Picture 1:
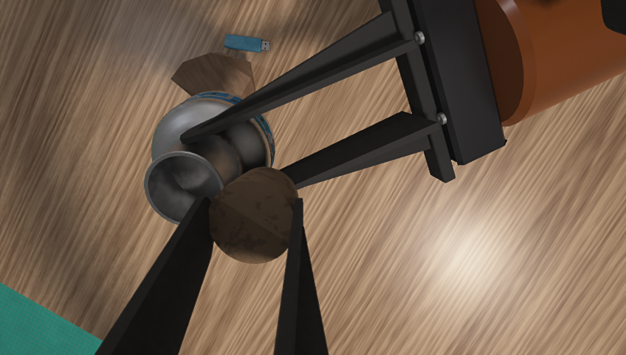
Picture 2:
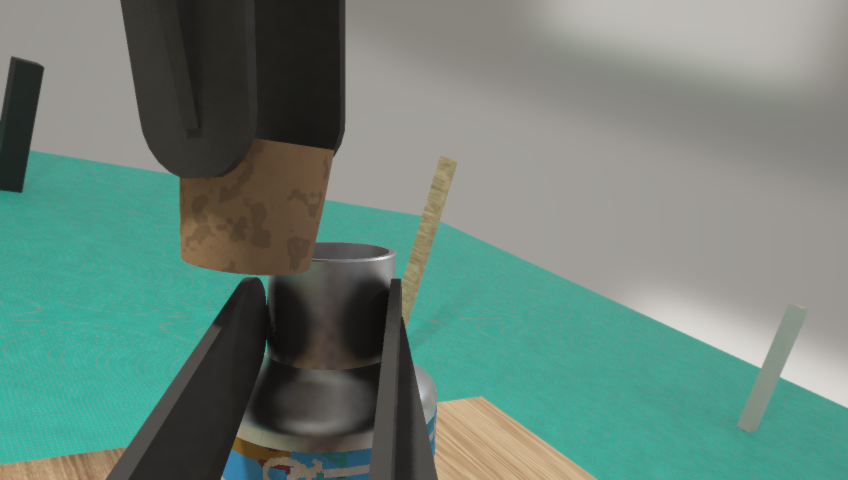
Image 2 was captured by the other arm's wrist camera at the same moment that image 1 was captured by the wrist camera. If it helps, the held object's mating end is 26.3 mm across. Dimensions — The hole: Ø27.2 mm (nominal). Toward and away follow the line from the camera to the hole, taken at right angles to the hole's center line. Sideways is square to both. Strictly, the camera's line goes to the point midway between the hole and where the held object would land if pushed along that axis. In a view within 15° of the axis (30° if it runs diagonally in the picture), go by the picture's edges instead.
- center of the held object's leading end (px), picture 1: (266, 198)
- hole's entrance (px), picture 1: (184, 190)
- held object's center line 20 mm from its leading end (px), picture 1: (253, 219)
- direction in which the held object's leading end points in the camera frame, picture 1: [0.10, -0.28, 0.95]
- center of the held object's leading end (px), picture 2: (247, 261)
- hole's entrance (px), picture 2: (332, 250)
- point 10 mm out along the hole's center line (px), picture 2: (333, 208)
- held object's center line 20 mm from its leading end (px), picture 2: (258, 158)
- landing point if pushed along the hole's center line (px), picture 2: (247, 268)
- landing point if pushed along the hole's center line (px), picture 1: (266, 197)

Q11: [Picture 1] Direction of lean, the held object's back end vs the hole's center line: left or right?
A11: left

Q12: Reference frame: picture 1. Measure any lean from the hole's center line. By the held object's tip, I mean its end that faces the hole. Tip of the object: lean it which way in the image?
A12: Left

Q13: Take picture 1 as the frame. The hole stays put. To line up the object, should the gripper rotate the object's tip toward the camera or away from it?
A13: Rotate the tip 3° toward the camera.

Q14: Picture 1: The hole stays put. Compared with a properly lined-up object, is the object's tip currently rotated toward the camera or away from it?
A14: The tip is rotated 3° away from the camera.

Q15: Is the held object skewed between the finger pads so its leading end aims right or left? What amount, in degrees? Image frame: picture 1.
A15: right, 4 degrees

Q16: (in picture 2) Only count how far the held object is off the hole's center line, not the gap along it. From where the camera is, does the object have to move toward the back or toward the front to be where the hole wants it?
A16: back
